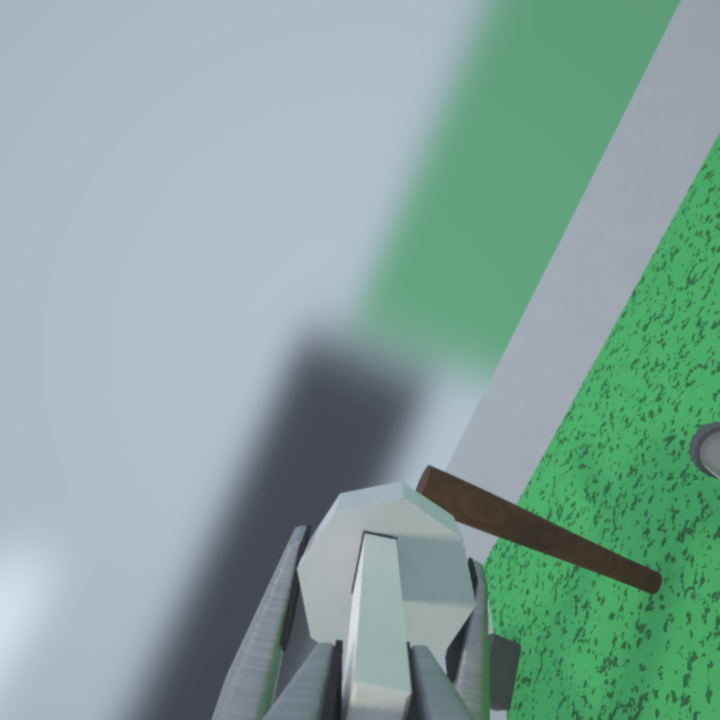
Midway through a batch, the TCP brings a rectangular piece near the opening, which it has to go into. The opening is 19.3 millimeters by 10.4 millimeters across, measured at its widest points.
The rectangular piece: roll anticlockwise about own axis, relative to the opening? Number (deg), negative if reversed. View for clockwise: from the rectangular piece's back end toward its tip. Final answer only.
0

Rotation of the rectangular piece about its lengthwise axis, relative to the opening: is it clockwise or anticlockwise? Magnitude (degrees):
0°

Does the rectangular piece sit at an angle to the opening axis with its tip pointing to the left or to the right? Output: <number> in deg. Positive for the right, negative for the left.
0

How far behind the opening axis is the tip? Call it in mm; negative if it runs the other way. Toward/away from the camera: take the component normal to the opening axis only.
0.1

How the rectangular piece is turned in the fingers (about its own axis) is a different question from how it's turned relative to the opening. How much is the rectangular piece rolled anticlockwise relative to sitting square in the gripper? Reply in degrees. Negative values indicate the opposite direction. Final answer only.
-10

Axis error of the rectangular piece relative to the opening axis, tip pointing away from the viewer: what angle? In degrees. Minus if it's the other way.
0

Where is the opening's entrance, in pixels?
[374, 565]

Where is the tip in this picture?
[374, 566]

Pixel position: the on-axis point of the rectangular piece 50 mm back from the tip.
[373, 635]

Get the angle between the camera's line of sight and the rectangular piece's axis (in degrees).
17°

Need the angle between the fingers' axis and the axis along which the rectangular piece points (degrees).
0°

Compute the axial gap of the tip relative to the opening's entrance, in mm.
0.2 mm

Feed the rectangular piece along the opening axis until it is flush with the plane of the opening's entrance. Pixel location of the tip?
[374, 565]
